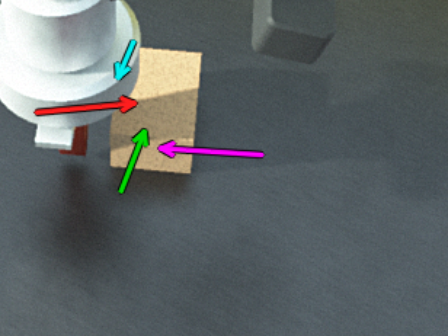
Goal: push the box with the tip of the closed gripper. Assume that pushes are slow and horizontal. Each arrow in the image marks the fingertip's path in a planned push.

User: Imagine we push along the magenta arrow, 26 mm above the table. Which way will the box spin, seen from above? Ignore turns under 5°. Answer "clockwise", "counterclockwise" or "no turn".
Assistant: clockwise

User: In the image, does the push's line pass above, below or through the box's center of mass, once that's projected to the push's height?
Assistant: Below it

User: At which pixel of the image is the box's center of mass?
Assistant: (156, 109)

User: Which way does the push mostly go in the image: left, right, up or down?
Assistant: left
